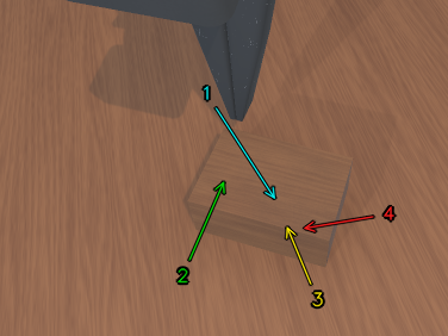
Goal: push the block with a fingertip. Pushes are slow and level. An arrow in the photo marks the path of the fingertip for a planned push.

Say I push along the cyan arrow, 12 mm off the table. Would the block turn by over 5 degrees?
Yes.
